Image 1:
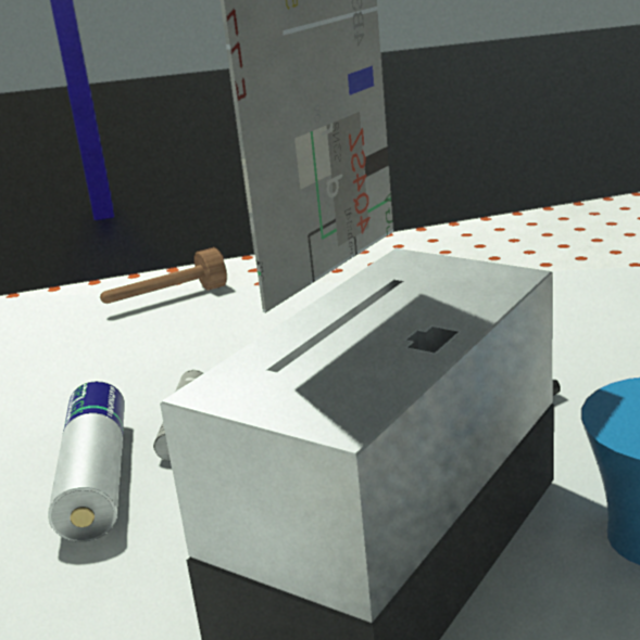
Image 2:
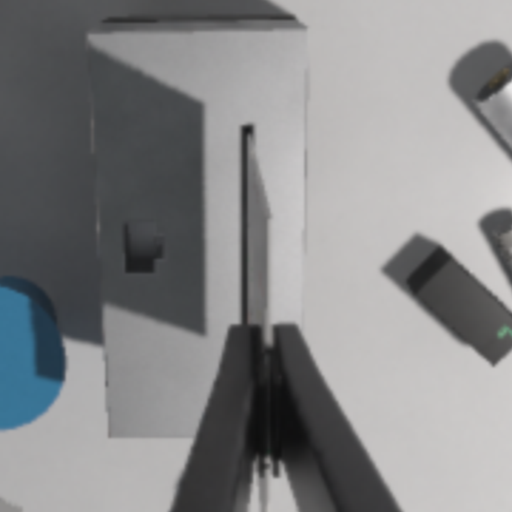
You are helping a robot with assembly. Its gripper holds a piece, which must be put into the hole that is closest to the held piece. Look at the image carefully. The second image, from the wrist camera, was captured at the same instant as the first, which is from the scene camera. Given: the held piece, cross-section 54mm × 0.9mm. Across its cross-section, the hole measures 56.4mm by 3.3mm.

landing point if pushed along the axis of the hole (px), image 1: (339, 322)
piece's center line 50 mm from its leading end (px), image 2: (258, 324)
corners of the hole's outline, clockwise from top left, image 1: (265, 370), (393, 279), (404, 281), (277, 372)
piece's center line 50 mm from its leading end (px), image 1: (312, 54)
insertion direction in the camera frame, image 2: [0.01, -0.38, 0.93]
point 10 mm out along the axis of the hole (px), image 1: (337, 283)
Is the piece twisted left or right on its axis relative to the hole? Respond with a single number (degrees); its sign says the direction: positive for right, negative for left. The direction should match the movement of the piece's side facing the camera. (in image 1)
0
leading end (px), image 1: (334, 269)
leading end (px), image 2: (249, 257)
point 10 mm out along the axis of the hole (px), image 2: (248, 256)
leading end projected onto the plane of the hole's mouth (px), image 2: (247, 242)
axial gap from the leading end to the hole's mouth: 14 mm
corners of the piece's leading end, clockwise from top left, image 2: (246, 140), (250, 140), (251, 364), (247, 364)
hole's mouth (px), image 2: (247, 246)
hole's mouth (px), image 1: (341, 321)
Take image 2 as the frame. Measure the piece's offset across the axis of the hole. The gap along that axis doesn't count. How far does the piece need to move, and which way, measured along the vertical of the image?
1 mm toward the bottom
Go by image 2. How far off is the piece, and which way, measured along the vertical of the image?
1 mm toward the top
